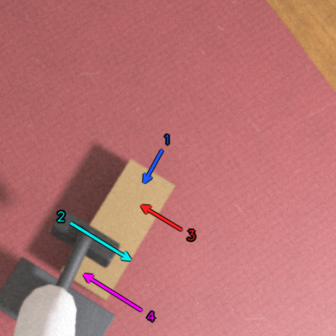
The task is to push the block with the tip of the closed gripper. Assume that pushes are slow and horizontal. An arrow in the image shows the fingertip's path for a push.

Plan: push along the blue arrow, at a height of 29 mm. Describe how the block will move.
It slides along with almost no turn.
